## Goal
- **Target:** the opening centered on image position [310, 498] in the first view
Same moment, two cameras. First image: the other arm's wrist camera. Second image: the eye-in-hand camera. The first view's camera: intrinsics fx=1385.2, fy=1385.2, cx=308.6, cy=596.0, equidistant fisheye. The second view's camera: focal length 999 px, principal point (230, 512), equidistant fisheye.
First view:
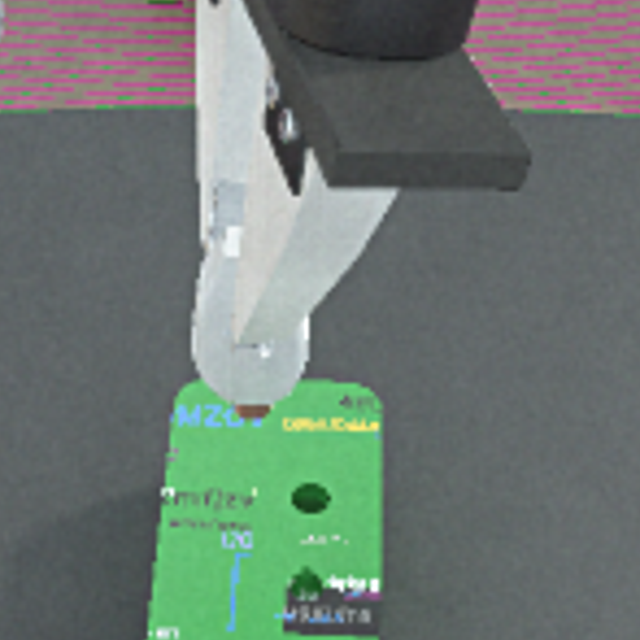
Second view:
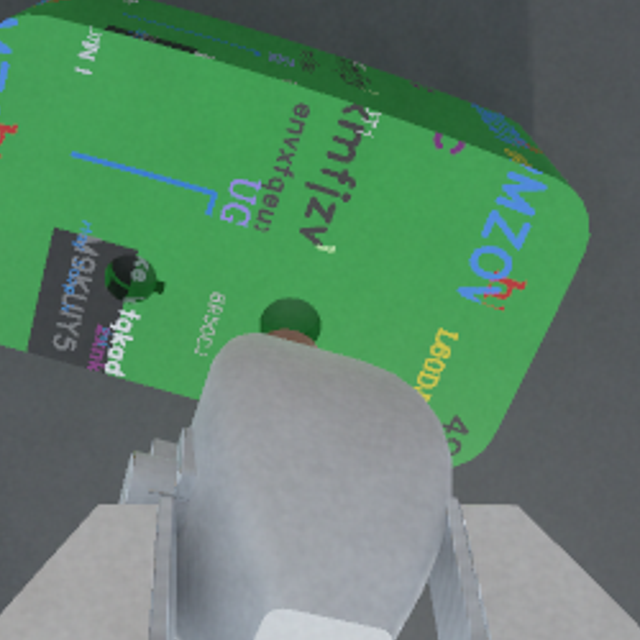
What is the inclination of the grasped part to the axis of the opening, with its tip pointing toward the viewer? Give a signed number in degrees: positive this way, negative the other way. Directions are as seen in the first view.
4
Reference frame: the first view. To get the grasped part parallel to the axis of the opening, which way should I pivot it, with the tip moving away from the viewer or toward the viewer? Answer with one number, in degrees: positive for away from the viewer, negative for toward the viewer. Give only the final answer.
4
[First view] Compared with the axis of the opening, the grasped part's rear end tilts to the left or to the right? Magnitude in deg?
1° right
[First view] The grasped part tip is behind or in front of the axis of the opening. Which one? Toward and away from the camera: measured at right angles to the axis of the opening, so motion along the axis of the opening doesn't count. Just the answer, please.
In front
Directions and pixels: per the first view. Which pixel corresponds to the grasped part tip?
(252, 407)
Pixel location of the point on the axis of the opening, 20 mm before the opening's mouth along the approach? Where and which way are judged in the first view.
(312, 436)
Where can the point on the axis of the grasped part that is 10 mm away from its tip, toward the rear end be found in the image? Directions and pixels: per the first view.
(252, 369)
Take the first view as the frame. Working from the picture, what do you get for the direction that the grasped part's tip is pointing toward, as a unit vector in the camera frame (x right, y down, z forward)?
[-0.03, 0.59, 0.81]
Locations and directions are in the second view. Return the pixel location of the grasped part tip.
(283, 360)
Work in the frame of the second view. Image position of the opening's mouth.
(290, 325)
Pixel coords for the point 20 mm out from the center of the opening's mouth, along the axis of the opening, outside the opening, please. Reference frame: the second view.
(288, 402)
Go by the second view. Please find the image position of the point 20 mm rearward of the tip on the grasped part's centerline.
(295, 486)
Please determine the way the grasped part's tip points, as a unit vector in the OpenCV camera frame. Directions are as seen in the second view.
[0.00, -0.61, 0.79]
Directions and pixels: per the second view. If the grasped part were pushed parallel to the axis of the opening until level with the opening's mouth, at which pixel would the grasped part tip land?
(287, 240)
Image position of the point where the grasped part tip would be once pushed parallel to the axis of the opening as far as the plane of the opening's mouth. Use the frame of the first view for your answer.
(255, 512)
